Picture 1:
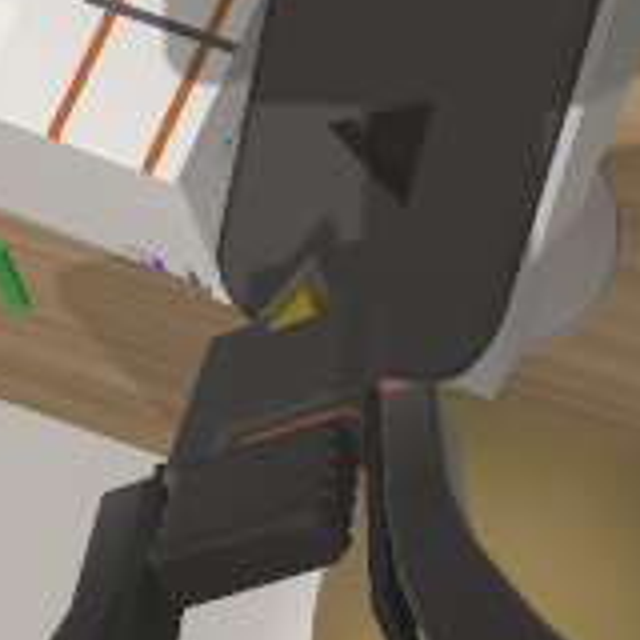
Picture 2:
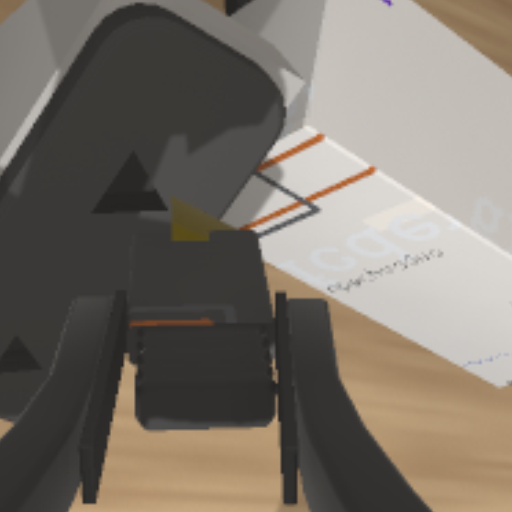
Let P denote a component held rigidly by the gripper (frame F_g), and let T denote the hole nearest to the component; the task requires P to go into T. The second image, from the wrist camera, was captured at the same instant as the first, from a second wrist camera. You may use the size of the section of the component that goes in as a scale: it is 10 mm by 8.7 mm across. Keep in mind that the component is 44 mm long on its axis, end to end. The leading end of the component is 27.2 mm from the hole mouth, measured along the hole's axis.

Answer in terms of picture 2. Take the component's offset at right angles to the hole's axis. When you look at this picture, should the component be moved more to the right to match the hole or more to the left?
left

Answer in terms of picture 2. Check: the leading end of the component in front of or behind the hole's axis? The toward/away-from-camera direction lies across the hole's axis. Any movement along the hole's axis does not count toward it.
in front

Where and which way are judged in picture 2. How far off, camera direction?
6.9 mm too close to the camera.

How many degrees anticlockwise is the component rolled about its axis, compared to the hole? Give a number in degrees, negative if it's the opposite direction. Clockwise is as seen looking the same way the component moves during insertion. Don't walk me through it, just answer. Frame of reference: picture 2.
34

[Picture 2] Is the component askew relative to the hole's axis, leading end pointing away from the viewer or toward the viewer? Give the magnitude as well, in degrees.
away, 12°

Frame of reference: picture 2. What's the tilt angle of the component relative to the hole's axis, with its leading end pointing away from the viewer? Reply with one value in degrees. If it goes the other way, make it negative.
12
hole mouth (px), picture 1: (388, 144)
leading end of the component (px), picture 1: (304, 309)
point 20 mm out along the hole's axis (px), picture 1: (325, 193)
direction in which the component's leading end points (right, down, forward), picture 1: [0.05, -0.43, 0.90]
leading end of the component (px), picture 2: (193, 229)
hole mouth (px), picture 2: (130, 191)
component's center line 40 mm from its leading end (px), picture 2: (205, 385)
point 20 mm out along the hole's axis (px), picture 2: (161, 258)
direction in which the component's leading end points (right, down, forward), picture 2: [-0.08, -0.43, 0.90]
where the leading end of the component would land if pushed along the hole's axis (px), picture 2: (147, 140)
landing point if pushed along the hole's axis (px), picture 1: (391, 227)
